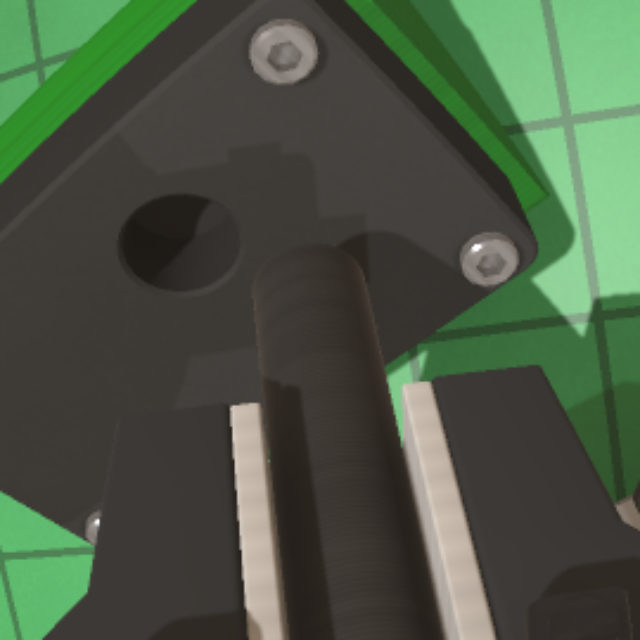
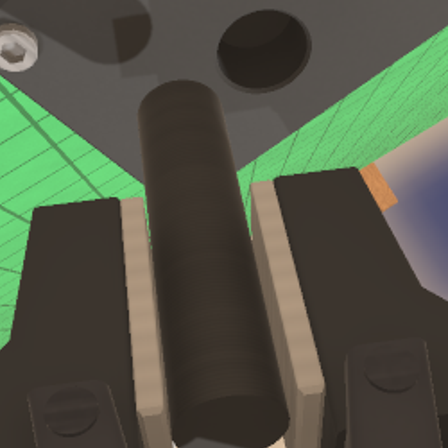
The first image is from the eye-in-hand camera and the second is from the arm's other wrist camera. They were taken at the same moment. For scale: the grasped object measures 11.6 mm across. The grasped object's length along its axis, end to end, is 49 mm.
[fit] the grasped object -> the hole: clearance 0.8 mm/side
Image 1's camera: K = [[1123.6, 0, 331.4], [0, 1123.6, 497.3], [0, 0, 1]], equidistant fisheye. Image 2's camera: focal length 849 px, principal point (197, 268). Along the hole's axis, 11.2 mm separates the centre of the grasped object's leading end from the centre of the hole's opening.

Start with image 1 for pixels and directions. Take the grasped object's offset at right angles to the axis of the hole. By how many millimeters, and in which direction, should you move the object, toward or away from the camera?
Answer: 1.1 mm away from the camera
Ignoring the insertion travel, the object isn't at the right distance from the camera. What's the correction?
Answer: Move it farther from the camera.
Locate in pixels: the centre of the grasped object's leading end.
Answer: (308, 289)
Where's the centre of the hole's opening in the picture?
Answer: (181, 247)
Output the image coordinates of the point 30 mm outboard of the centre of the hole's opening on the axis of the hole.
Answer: (187, 437)
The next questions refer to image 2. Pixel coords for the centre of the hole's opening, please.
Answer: (262, 53)
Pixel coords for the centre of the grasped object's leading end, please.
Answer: (180, 115)
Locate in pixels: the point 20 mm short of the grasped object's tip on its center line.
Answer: (197, 219)
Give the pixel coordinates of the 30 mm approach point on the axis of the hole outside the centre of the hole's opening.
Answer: (303, 195)
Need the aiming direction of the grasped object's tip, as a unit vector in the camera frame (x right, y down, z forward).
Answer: [-0.11, -0.74, 0.66]
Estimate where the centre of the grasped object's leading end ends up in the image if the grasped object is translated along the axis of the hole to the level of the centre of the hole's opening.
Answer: (172, 67)
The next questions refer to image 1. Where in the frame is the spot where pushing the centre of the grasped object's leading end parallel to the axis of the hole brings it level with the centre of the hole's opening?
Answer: (298, 227)
